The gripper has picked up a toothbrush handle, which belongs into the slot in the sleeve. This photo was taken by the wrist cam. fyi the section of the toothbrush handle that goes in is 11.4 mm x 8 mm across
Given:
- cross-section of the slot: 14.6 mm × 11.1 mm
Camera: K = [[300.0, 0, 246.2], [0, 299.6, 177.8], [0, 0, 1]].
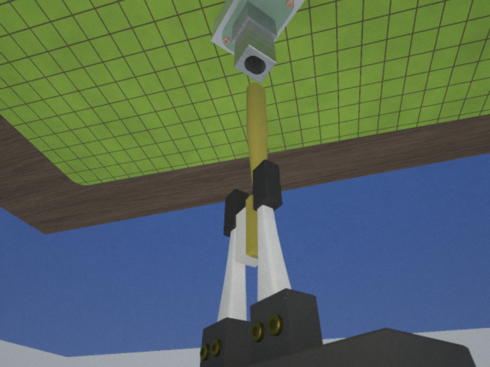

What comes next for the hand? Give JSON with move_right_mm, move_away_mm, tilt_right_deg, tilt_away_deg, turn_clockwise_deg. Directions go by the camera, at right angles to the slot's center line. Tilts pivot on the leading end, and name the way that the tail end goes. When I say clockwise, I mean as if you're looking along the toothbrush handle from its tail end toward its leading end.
{"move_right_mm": 0.0, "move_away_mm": 0.0, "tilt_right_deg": 0, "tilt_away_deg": 0, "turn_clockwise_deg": 0}
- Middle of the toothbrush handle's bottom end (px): (255, 86)
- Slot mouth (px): (255, 65)
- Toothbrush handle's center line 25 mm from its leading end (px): (256, 112)
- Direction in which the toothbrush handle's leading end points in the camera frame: [0.00, -0.76, 0.65]
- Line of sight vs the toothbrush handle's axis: 32 degrees
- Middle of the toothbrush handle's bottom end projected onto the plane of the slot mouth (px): (255, 65)
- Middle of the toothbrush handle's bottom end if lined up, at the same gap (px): (255, 86)
